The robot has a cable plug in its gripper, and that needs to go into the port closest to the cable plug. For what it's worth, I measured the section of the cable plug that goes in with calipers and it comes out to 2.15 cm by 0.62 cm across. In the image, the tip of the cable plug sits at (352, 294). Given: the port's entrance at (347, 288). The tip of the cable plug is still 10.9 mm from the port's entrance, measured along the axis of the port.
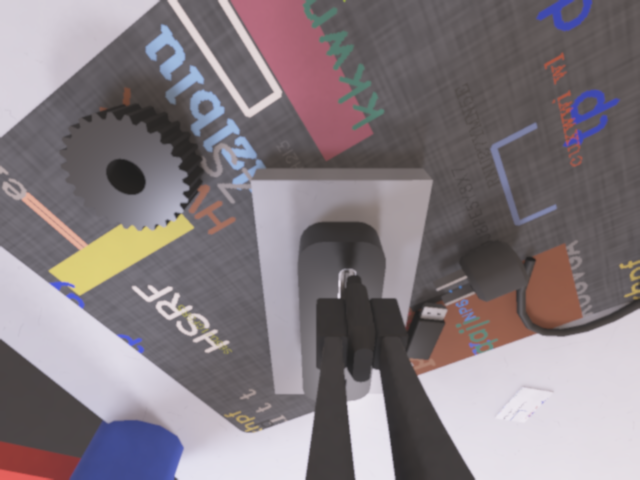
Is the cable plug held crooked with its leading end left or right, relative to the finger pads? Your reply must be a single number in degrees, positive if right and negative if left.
-0.3

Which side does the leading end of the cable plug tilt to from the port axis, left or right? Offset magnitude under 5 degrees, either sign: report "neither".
neither

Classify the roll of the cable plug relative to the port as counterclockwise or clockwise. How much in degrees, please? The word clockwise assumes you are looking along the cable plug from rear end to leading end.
0.0 degrees

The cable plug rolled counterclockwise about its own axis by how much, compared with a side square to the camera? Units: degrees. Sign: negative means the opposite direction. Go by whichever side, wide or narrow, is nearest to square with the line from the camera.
-9.0

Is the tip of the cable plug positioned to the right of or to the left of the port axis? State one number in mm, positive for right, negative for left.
2.2

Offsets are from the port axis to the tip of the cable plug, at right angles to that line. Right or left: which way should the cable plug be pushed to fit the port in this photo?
It should be pushed to the left.

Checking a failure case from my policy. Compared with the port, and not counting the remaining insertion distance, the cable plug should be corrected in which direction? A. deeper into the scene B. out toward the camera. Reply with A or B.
A

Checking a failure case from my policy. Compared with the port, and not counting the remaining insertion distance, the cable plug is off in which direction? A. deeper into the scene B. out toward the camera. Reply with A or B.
B

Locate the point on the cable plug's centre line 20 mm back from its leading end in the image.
(357, 330)

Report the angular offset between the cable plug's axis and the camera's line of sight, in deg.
41.0

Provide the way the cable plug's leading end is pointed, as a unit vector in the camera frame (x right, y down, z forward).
[-0.01, -0.52, 0.86]

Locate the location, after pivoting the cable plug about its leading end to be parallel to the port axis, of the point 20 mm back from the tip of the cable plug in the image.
(357, 330)

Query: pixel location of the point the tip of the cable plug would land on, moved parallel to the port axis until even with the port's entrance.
(350, 278)
